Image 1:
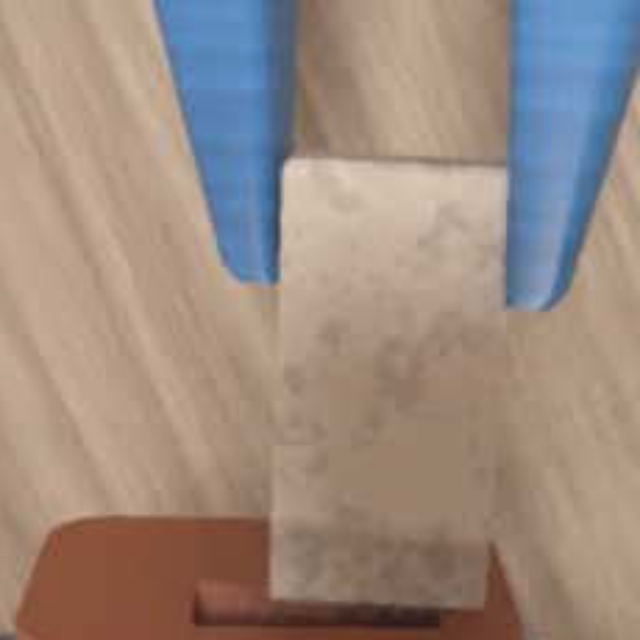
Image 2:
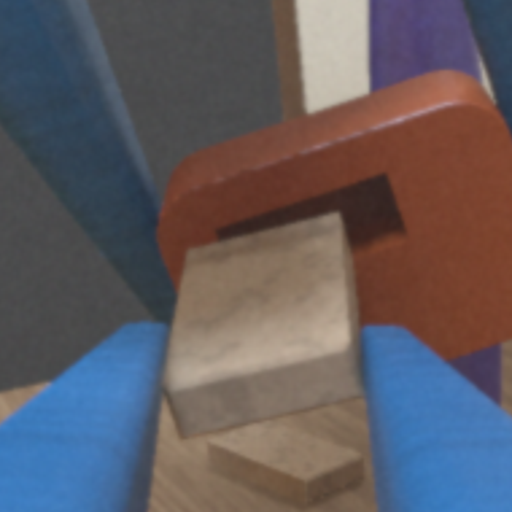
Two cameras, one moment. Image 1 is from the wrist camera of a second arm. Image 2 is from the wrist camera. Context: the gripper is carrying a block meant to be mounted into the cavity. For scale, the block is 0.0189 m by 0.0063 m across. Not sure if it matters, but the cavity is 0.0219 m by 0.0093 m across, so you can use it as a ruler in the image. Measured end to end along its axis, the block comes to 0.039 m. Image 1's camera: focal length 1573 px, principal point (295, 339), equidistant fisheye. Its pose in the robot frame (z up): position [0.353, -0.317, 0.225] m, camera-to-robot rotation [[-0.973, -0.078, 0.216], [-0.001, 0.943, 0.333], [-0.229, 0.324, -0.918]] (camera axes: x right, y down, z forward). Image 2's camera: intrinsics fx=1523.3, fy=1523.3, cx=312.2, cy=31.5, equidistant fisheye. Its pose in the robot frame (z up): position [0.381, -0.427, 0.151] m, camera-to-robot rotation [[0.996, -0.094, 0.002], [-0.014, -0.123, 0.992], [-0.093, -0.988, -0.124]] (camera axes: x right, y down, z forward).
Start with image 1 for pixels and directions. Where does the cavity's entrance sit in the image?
(315, 605)
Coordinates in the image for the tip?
(377, 595)
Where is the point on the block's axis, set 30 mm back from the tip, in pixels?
(394, 266)
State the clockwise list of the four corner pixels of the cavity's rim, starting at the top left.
(195, 582), (432, 586), (442, 628), (190, 625)
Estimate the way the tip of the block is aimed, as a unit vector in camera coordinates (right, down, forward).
[-0.03, 0.97, 0.25]
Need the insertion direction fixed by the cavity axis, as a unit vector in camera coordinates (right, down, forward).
[-0.02, 0.97, 0.25]
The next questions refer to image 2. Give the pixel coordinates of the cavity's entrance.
(312, 235)
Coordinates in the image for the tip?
(270, 253)
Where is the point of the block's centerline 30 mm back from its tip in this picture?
(265, 355)
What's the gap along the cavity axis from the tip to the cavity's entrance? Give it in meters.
0.0010 m
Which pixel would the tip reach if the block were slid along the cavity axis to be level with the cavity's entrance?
(270, 250)
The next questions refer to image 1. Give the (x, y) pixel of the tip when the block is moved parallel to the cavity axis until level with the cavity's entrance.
(376, 605)
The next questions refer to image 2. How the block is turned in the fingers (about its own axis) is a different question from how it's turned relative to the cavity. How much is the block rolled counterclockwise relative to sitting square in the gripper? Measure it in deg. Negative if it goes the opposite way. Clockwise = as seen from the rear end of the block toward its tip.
+16
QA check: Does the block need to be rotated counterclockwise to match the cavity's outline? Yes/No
Yes
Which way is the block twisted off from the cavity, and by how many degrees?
Clockwise, 4°
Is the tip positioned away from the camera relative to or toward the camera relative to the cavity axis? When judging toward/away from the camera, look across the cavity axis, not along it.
away
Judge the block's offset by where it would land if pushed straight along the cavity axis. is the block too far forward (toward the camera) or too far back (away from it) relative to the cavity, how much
too far back, 1.8 mm
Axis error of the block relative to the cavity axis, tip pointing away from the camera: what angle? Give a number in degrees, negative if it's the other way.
0
